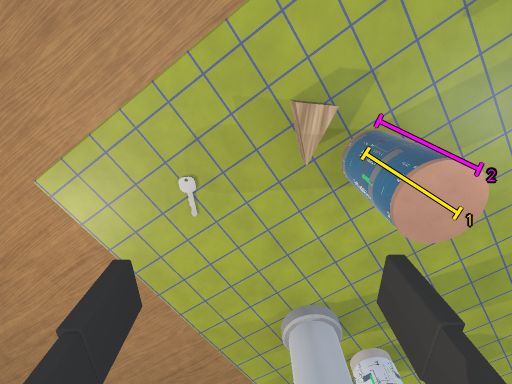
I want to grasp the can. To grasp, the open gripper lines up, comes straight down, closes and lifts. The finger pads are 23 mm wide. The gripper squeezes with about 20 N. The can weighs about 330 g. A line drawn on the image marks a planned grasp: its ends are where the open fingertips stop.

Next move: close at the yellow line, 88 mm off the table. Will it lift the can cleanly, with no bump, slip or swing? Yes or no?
Yes
